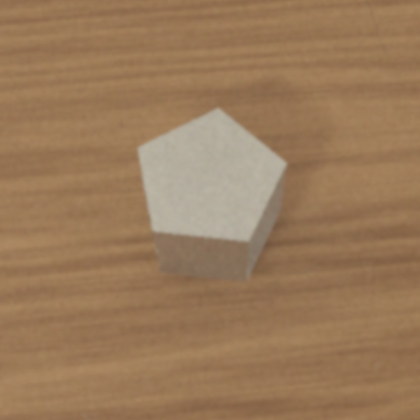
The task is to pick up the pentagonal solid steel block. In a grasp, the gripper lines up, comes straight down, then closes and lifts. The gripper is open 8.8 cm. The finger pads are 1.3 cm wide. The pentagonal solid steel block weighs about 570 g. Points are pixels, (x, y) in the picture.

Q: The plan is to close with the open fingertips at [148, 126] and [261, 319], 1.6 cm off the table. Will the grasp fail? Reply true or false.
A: false
